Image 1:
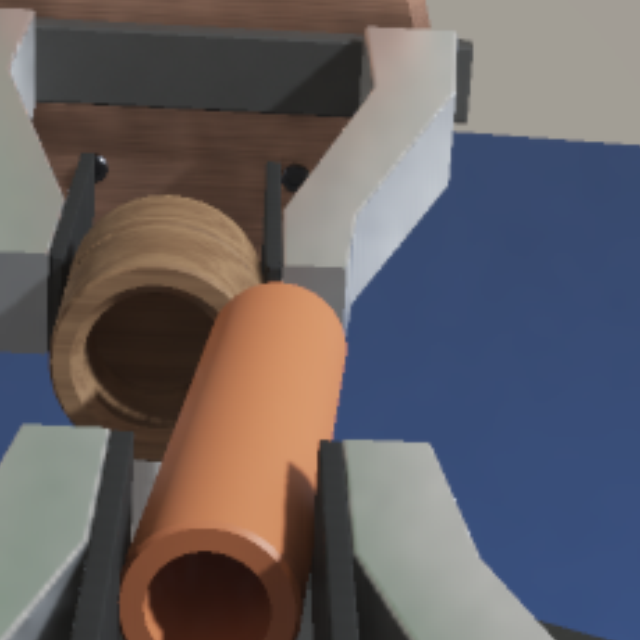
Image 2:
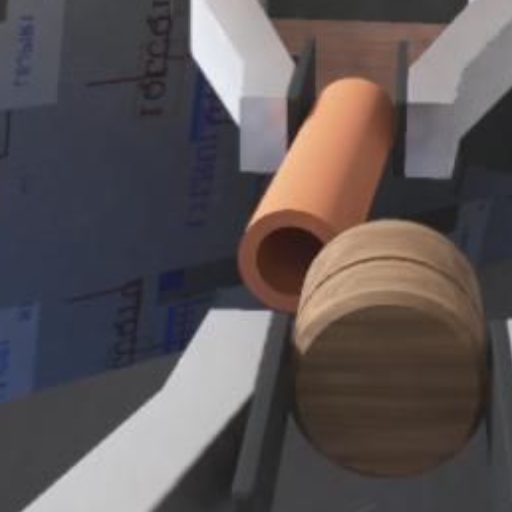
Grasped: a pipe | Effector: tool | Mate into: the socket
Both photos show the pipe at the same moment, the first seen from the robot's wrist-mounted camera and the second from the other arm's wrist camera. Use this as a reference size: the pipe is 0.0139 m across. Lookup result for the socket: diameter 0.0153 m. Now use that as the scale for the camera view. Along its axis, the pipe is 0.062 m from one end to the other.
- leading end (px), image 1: [277, 348]
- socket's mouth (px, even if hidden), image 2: [391, 304]
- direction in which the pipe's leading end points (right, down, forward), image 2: [-0.09, 0.35, -0.93]
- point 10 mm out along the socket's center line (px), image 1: [150, 402]
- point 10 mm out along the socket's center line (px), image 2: [392, 276]

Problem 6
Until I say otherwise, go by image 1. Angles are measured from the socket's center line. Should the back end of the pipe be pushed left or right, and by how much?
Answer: Right, 5°

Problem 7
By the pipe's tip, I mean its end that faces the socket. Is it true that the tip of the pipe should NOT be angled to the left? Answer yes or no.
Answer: no
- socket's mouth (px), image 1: [155, 365]

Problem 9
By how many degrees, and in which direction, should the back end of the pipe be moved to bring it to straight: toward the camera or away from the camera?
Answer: 3°, away from the camera

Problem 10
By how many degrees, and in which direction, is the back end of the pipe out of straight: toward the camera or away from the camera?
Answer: 3°, toward the camera
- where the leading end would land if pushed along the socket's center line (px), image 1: [277, 335]
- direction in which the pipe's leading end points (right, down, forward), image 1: [0.08, -0.29, 0.95]

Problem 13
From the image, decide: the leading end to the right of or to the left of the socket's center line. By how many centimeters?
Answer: right, 1.2 cm

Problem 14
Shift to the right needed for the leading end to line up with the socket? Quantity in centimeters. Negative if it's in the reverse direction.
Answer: -1.2
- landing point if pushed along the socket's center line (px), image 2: [290, 271]
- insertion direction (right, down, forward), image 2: [0.00, 0.31, -0.95]
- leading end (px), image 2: [292, 261]

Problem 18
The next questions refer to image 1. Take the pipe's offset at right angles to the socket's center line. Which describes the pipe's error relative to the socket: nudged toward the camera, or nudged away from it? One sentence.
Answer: It's nudged toward the camera.
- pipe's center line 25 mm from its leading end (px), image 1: [254, 433]
